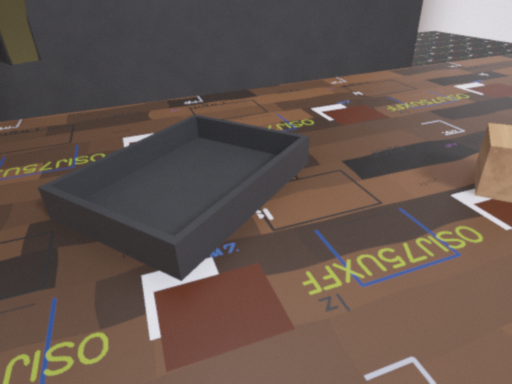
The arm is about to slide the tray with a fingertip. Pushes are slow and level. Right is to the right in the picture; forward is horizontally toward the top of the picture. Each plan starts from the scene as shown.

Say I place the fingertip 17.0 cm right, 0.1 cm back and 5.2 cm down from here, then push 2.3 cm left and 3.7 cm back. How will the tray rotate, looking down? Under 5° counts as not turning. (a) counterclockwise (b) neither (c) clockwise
b

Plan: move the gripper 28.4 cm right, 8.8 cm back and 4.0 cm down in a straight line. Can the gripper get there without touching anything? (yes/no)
no

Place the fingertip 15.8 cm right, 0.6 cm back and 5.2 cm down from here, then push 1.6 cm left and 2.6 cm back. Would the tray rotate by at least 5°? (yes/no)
no
